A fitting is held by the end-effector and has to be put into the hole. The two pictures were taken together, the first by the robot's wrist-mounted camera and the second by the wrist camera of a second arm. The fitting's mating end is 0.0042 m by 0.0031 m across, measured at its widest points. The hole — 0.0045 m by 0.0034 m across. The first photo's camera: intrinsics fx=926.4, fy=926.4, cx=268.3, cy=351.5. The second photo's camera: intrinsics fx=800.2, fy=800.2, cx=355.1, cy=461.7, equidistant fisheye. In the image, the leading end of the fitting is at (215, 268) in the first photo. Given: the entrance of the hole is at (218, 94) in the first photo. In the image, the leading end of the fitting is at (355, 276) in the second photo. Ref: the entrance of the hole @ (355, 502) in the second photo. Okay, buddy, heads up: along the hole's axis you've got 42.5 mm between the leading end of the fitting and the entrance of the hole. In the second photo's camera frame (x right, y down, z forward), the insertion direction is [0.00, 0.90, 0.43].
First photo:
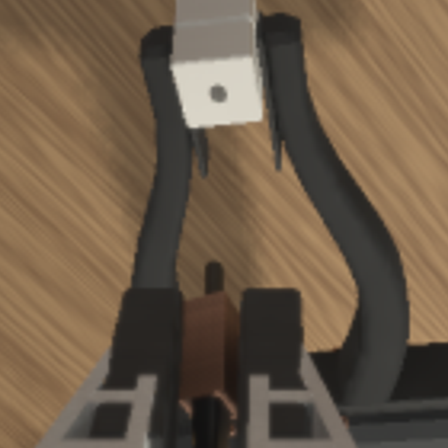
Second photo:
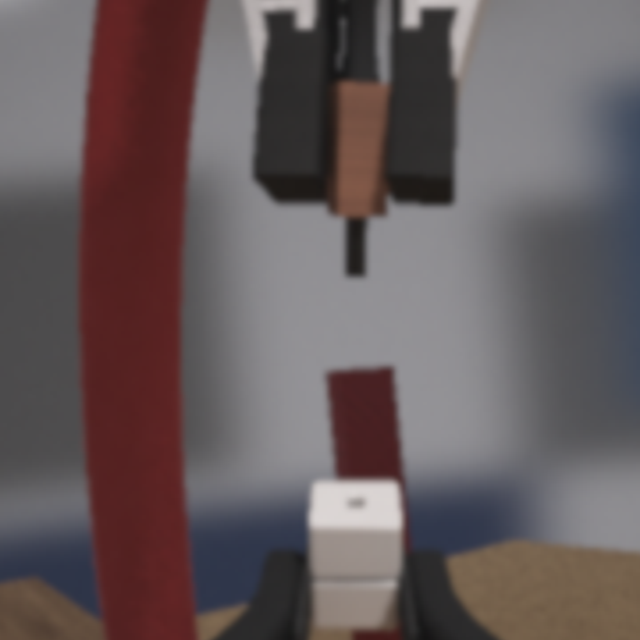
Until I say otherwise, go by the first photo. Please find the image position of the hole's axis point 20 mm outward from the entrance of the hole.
(215, 165)
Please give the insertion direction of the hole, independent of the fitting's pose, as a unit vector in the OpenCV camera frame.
[0.00, -0.84, 0.54]
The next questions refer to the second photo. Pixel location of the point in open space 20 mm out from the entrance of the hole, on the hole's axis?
(355, 400)
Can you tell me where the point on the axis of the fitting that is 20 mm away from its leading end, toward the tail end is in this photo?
(357, 151)
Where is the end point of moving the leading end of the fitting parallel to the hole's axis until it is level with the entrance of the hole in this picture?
(355, 510)
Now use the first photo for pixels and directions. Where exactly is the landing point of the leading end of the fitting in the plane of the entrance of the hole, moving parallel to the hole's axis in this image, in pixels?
(220, 105)
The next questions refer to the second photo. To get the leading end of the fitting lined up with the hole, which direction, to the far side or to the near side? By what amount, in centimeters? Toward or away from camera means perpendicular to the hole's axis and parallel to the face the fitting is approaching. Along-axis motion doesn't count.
0.3 cm to the far side
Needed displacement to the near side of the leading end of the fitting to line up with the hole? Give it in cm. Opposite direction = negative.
-0.3
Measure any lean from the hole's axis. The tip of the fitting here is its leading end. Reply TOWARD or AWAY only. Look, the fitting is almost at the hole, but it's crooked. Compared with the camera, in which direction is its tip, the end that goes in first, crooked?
TOWARD
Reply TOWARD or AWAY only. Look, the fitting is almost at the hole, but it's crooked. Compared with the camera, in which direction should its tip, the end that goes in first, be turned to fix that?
AWAY
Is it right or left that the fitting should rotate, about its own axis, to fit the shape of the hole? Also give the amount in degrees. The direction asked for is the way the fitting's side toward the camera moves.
Hard to tell from this view: probably between 32° left and 14° right. A closer look or another angle would help.
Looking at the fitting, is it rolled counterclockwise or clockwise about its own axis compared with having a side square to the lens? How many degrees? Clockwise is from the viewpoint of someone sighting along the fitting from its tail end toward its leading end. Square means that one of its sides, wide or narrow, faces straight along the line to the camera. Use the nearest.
Unclear from this view: probably between 7° clockwise and 55° counterclockwise. A closer look or another angle would help.
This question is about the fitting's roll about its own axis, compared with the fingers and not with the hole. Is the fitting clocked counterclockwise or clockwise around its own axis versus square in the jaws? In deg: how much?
Hard to tell from this view: somewhere between 0° and 46° counterclockwise. A closer look or another angle would help.
